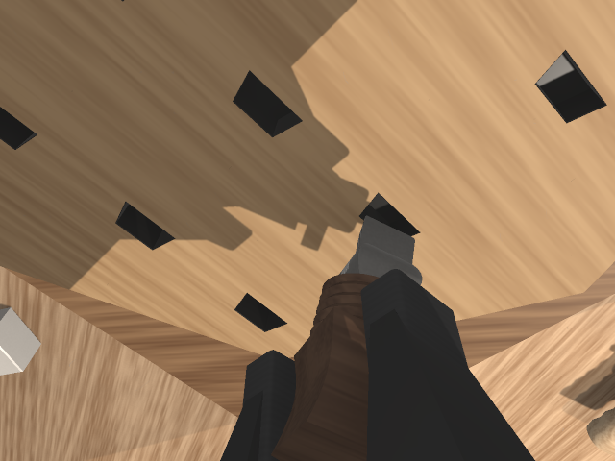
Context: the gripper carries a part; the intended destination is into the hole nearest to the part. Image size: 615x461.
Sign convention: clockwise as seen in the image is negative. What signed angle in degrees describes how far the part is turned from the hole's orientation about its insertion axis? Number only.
20
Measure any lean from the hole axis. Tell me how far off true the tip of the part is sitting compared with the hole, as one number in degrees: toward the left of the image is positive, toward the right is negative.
-8°
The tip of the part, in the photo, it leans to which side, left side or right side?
right
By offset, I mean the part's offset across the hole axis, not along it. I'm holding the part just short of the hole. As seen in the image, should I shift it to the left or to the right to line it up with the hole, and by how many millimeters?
To the right, 0.8 mm
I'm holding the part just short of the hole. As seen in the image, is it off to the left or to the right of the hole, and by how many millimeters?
To the left, 0.8 mm
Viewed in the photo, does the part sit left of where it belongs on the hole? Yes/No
Yes
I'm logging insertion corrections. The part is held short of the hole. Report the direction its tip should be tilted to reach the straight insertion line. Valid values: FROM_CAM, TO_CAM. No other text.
FROM_CAM
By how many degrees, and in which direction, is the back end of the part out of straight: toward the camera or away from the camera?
7°, away from the camera
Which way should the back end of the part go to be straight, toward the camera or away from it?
Toward the camera, by 7°.
